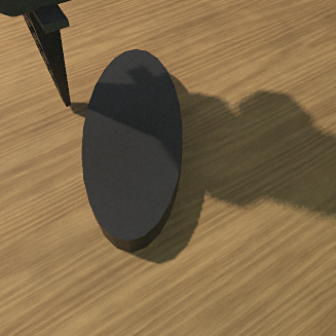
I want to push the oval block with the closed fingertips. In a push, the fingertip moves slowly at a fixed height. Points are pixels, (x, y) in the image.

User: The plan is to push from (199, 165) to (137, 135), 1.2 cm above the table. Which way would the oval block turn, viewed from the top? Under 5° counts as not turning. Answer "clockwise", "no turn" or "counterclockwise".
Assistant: no turn
